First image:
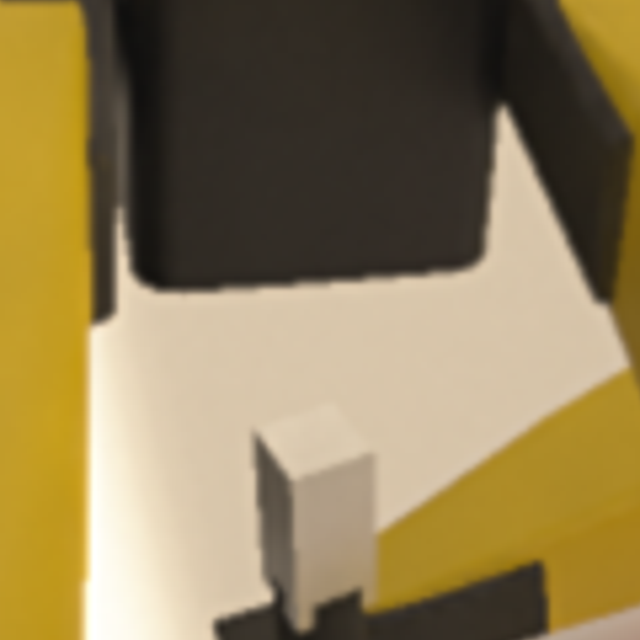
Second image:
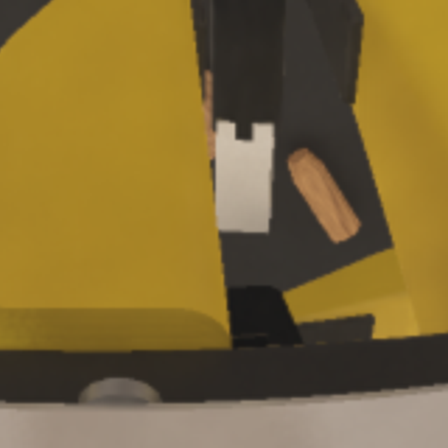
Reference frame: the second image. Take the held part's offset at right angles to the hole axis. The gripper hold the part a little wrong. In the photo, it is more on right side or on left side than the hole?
Left side
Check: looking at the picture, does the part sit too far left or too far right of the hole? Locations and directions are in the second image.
Too far left
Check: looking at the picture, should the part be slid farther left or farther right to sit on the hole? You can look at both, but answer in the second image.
Farther right
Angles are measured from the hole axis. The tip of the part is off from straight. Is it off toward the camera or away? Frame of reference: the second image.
away
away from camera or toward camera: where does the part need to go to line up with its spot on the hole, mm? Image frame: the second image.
toward camera, 3.3 mm
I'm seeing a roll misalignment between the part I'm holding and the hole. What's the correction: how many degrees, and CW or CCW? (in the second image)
16° CCW
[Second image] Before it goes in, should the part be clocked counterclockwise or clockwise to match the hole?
counterclockwise
